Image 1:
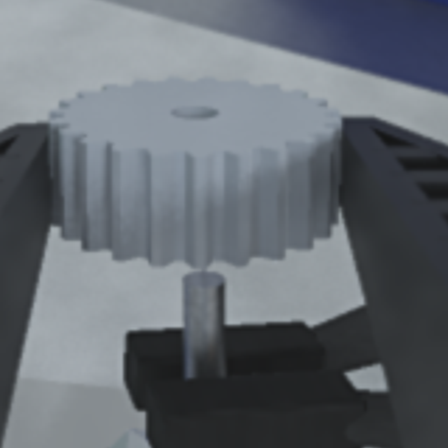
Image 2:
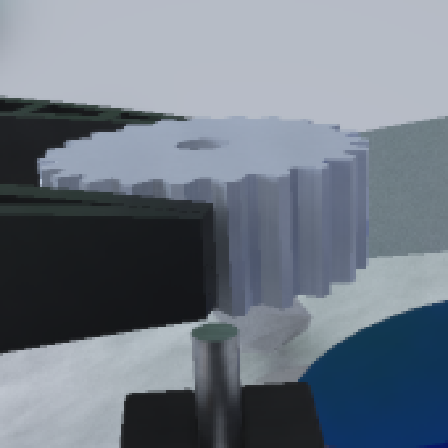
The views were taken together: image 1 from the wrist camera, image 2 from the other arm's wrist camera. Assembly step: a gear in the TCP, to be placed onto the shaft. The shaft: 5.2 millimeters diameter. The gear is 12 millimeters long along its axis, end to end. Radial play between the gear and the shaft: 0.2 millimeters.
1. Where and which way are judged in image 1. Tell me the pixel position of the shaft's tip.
(204, 279)

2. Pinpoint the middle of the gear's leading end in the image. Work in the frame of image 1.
(194, 213)

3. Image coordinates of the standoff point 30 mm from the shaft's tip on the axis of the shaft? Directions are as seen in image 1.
(202, 33)

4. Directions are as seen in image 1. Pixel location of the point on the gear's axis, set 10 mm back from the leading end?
(194, 132)

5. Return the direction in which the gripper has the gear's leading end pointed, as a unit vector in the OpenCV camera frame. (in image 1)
[-0.01, 0.98, 0.21]

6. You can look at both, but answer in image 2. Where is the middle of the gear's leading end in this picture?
(209, 256)

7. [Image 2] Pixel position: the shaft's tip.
(214, 331)

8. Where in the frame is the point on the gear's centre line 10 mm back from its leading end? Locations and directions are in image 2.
(204, 166)

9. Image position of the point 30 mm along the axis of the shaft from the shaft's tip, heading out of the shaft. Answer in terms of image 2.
(201, 55)

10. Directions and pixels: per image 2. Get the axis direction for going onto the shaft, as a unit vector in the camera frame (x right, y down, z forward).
[0.03, 0.87, 0.50]

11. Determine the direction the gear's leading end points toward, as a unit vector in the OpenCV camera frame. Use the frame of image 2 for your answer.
[0.04, 0.86, 0.51]

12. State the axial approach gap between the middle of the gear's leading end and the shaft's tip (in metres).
0.0084

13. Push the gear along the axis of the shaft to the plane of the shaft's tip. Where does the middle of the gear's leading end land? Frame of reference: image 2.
(213, 327)

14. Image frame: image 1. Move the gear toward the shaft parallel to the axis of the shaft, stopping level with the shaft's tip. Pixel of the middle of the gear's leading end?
(194, 280)

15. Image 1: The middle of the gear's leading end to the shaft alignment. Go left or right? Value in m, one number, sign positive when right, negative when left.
0.0011

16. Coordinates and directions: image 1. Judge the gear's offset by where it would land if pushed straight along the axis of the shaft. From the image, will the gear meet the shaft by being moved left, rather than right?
No

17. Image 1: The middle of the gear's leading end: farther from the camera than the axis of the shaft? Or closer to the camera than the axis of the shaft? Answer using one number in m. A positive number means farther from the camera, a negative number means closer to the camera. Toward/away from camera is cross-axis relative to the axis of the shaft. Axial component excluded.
-0.0004
